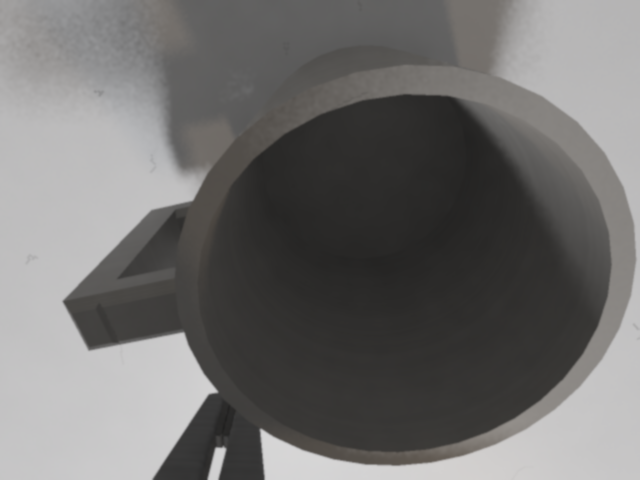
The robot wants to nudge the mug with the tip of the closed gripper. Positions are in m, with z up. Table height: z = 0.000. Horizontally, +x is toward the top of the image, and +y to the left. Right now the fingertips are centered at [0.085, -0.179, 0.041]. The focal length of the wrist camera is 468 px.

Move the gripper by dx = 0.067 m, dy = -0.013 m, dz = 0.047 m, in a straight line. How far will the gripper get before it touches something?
About 0.036 m

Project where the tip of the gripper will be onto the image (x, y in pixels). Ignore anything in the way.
[226, 274]

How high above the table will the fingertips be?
0.089 m

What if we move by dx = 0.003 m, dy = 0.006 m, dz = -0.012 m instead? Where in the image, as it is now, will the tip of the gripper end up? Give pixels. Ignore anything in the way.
[219, 364]

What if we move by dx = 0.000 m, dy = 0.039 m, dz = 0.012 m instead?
[82, 428]

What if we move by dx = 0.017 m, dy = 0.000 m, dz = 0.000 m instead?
[228, 351]

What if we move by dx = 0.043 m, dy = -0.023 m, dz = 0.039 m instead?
[303, 369]
